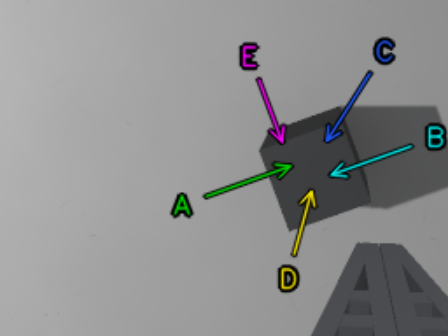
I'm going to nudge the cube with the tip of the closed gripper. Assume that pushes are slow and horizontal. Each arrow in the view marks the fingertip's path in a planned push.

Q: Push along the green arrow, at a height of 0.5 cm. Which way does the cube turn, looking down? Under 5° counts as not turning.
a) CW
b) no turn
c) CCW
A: b
